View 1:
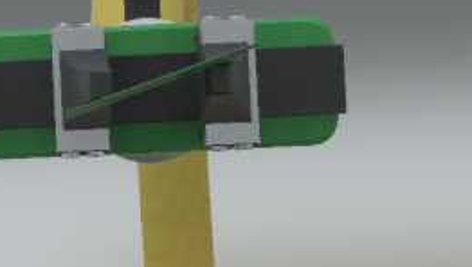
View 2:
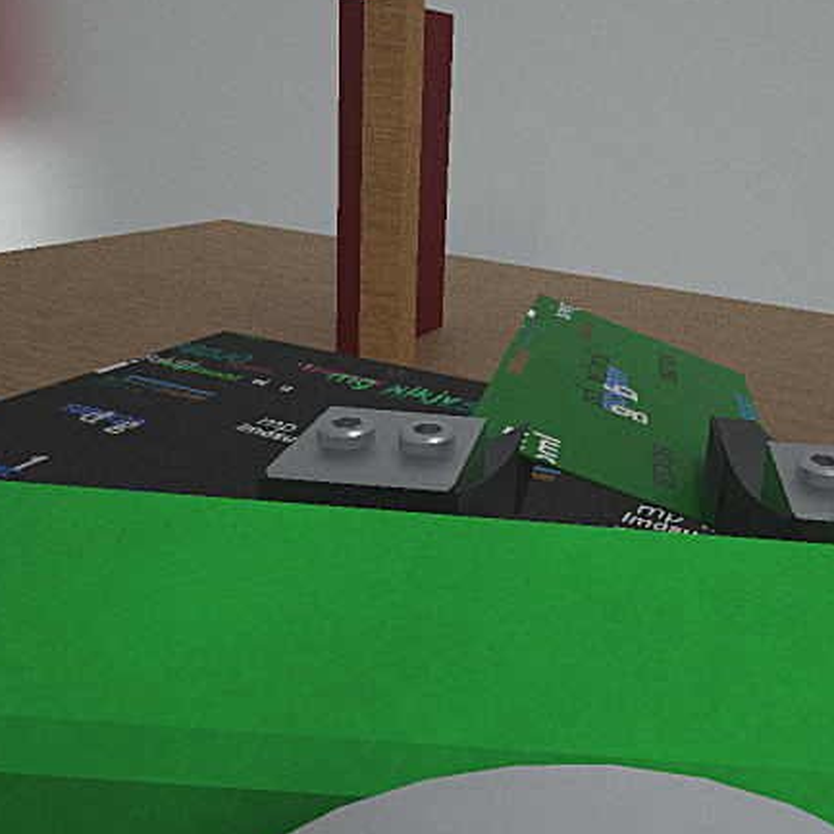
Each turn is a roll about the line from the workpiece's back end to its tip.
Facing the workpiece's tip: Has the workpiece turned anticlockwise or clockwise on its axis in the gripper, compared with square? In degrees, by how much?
anticlockwise, 17.4°

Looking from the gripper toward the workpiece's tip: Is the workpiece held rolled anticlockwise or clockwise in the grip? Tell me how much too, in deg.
clockwise, 17.4°

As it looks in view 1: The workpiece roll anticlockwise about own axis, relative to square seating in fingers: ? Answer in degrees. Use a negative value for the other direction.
17.4

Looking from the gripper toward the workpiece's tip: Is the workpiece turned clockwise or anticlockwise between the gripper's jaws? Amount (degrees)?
clockwise, 17.4°

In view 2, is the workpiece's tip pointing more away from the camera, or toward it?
away

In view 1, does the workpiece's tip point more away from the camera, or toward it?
toward
